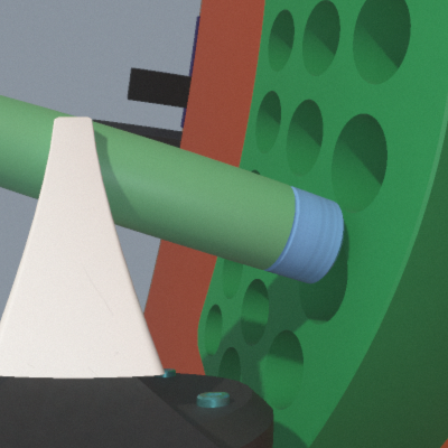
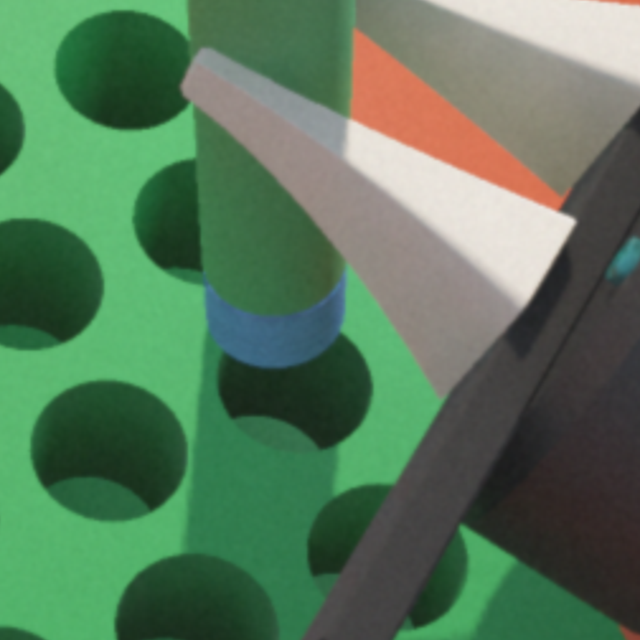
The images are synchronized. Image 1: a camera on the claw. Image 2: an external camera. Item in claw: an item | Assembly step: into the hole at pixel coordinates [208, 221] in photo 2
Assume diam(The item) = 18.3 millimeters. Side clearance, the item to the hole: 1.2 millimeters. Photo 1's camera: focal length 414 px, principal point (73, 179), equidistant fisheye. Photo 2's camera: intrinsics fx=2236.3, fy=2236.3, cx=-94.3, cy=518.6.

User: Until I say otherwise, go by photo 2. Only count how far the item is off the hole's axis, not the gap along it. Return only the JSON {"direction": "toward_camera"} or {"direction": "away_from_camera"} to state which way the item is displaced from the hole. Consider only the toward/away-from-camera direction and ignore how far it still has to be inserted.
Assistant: {"direction": "toward_camera"}

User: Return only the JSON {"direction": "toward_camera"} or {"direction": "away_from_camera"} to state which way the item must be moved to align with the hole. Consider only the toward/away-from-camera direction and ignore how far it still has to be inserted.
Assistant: {"direction": "away_from_camera"}

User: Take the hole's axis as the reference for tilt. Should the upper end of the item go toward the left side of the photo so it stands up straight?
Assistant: No

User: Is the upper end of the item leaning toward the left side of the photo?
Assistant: Yes

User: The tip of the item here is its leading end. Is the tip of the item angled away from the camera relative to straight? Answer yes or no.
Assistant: no

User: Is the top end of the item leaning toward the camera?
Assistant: No
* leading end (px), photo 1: (323, 243)
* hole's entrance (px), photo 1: (356, 162)
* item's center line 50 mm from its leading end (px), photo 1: (102, 172)
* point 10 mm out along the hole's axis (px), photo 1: (319, 155)
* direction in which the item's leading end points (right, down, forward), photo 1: [0.95, 0.30, -0.12]
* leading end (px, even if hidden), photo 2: (275, 313)
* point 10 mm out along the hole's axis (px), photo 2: (218, 180)
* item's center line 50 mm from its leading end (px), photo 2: (271, 63)
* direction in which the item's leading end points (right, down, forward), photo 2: [0.15, 0.49, 0.86]
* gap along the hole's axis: 3.5 mm
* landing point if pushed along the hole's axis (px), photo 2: (270, 326)
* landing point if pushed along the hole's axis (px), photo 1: (335, 244)

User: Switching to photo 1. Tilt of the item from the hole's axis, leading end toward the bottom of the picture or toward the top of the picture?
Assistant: down

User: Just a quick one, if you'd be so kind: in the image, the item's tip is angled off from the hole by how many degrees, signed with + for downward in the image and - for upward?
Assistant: +10°
